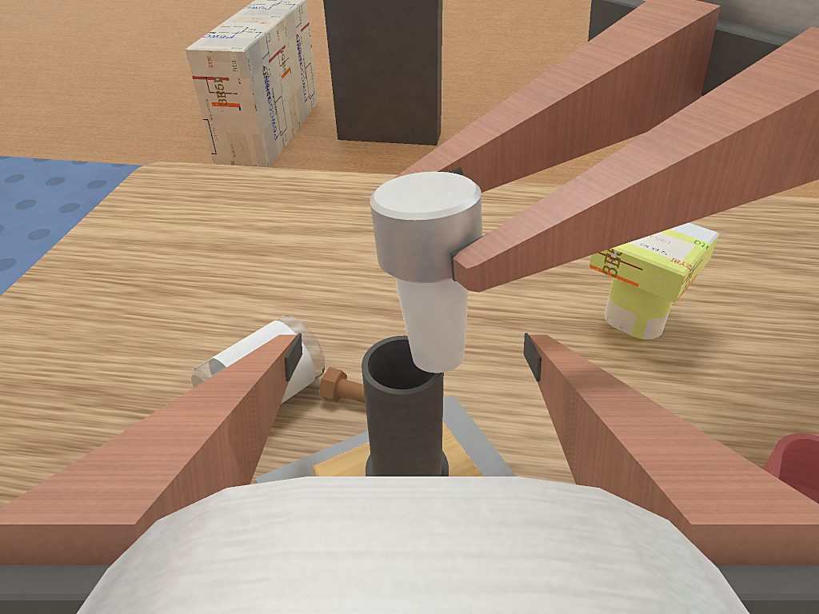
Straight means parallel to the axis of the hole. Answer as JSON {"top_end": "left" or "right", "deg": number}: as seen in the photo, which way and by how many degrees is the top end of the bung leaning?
{"top_end": "left", "deg": 4}
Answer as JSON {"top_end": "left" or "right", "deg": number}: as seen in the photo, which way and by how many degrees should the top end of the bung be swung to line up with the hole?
{"top_end": "right", "deg": 4}
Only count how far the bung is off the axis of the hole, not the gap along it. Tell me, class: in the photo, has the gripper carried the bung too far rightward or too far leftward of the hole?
It has carried it too far rightward.
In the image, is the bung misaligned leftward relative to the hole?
No
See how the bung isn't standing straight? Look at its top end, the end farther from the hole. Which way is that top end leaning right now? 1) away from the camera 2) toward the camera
1
